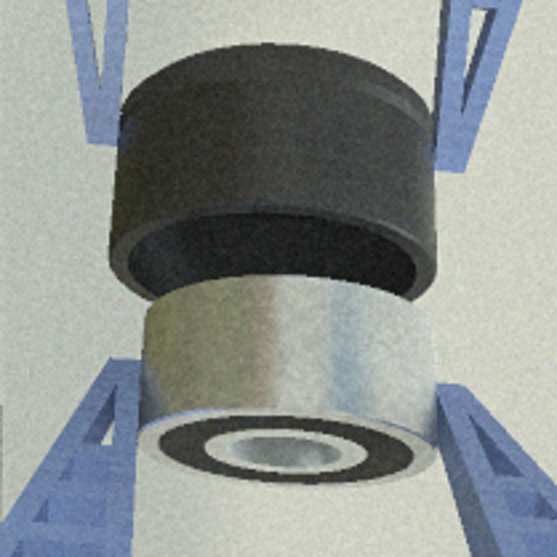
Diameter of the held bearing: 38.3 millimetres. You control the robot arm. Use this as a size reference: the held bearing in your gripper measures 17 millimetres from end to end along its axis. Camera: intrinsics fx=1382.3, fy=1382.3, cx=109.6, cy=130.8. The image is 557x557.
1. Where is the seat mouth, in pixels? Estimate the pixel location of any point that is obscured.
[270, 272]
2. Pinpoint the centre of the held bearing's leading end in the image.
[287, 329]
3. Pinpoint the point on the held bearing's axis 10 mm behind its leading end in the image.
[285, 402]
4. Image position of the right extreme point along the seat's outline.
[416, 278]
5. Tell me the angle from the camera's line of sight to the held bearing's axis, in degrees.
70.1
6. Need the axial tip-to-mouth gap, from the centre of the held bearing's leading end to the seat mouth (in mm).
7.8
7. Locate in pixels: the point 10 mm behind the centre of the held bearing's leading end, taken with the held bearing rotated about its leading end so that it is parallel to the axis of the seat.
[285, 402]
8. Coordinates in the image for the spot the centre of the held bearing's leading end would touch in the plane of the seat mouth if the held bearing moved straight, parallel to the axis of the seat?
[288, 275]
